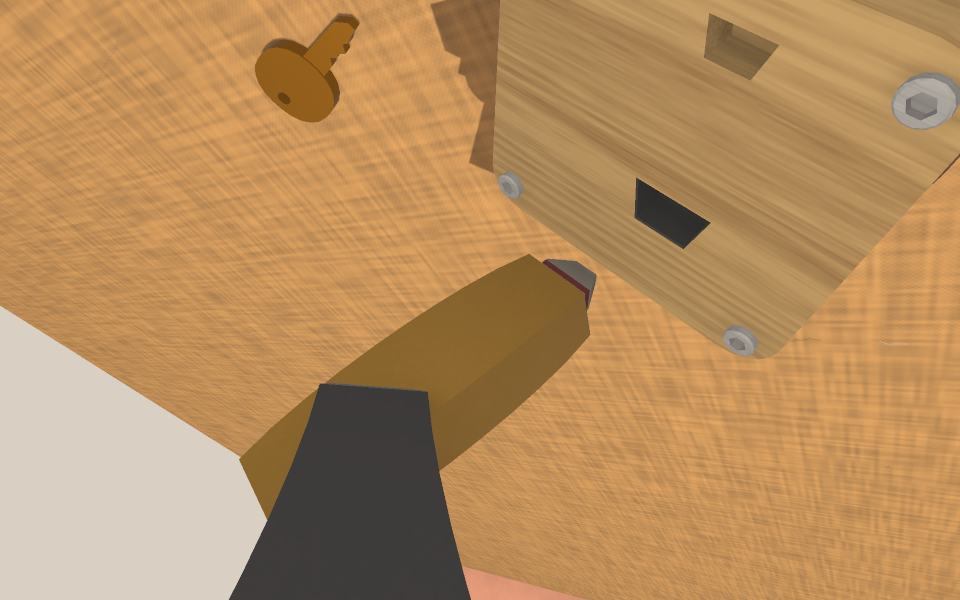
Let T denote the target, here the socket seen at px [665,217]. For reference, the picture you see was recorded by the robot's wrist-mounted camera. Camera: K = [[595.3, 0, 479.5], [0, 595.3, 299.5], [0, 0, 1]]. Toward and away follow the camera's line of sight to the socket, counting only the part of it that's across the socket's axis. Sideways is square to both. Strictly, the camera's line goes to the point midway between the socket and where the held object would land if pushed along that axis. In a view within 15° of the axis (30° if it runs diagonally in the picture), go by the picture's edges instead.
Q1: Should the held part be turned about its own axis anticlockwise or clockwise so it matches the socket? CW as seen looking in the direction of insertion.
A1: Clockwise
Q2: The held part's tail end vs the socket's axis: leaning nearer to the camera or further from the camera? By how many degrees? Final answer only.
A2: 8 degrees further
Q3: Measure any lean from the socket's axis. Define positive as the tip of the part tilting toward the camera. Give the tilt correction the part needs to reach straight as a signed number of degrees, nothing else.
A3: -8
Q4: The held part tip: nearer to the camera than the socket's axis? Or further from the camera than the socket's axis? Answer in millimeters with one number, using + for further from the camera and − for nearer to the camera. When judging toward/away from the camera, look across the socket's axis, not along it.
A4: 17.2
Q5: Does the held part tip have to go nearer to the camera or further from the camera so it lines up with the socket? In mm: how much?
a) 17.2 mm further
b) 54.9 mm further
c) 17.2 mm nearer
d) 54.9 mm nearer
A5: c
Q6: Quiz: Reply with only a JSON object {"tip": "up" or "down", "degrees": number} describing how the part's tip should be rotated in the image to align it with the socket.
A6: {"tip": "up", "degrees": 7}
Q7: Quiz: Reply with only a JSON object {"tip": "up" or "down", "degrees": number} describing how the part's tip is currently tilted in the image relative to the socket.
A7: {"tip": "down", "degrees": 7}
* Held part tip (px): (587, 273)
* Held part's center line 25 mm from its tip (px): (477, 355)
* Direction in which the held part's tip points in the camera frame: [0.78, -0.56, 0.27]
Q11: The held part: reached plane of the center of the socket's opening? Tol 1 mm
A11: No
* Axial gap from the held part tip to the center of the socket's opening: 6.1 mm
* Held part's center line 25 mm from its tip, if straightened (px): (492, 364)
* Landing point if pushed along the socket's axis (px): (607, 253)
